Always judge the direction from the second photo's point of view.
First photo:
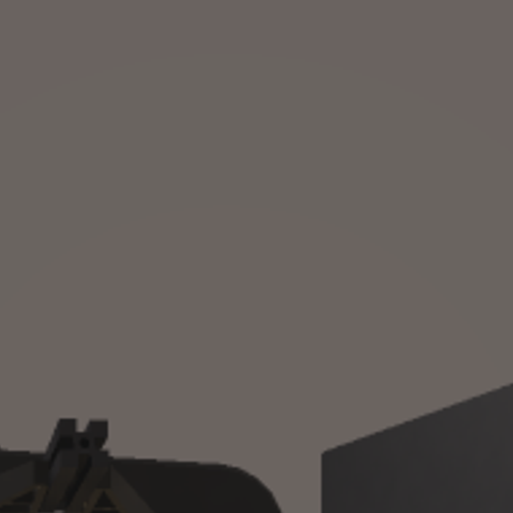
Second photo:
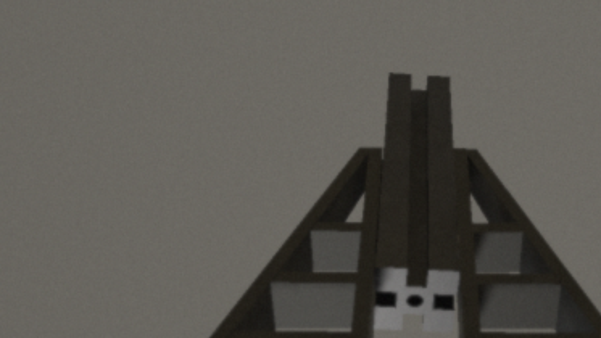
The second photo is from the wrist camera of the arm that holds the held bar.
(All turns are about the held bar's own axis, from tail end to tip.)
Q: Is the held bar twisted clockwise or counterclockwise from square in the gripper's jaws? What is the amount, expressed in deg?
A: 3.6° clockwise
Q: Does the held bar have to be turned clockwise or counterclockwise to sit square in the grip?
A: Counterclockwise
